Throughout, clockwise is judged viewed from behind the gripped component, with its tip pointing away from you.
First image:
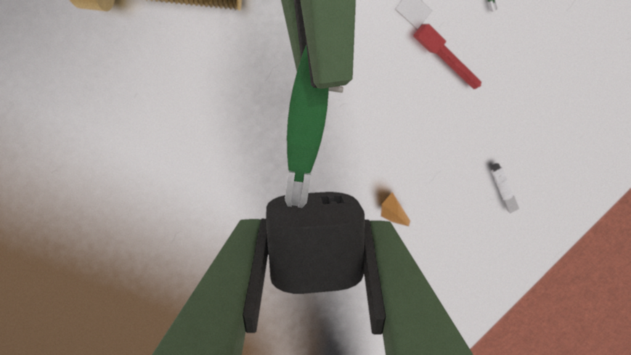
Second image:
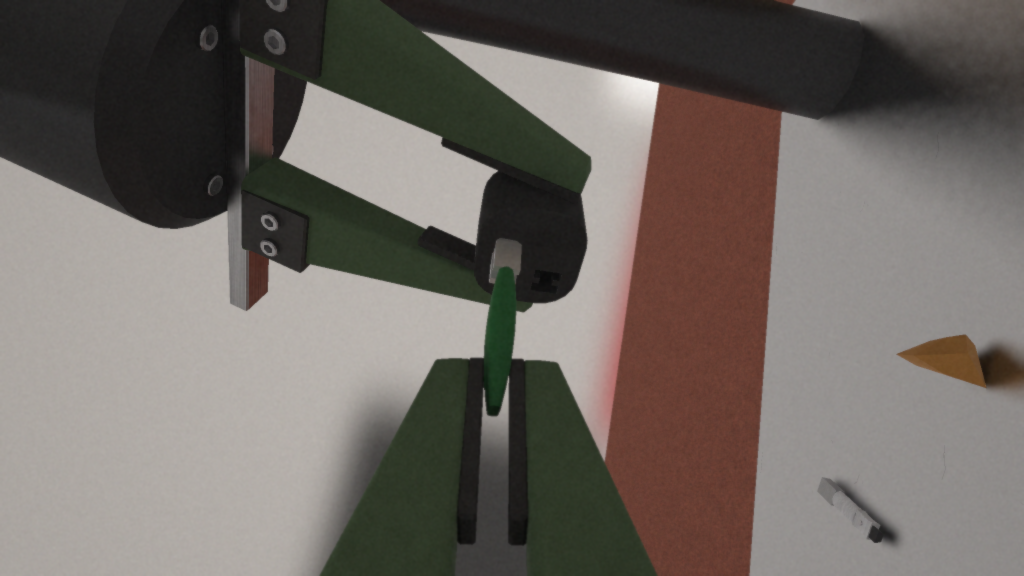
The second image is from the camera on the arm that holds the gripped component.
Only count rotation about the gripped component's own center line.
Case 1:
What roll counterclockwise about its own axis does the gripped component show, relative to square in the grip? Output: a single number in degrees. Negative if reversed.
-11
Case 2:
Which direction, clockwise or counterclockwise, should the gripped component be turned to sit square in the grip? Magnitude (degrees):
Counterclockwise, 11 degrees
